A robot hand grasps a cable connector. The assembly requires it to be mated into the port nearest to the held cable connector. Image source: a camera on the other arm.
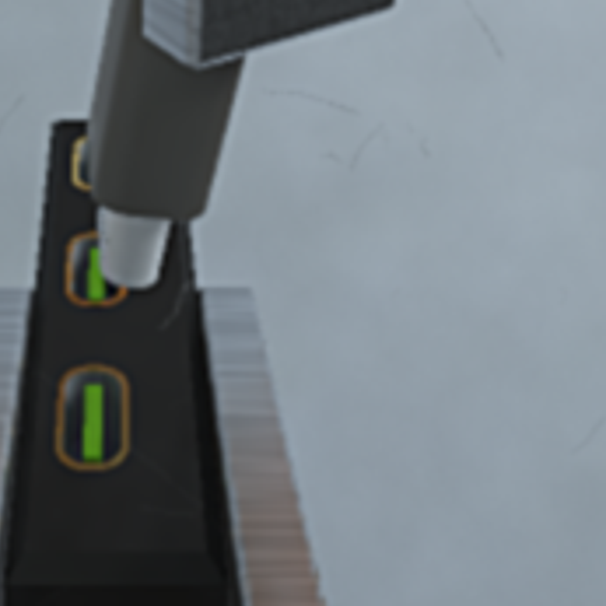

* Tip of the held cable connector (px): (126, 247)
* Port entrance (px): (92, 415)
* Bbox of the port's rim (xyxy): [61, 370, 122, 465]
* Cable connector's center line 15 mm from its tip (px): (151, 133)
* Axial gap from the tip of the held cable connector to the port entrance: 19.8 mm
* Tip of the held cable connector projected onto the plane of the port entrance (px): (125, 382)
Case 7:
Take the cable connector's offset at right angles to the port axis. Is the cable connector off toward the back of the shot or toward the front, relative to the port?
Toward the back
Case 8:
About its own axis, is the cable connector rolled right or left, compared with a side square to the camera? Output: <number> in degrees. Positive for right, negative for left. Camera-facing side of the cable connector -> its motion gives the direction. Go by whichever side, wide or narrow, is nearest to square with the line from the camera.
11.1
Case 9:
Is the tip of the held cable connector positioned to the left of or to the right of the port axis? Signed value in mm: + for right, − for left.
3.8
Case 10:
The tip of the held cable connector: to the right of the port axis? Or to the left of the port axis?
Right
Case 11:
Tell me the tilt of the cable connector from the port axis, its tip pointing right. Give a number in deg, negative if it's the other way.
-9.6
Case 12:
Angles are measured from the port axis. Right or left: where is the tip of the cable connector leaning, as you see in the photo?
left
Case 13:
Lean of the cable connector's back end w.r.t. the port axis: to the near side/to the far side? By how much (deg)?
Near side, 1.2 degrees
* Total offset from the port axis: 6.3 mm
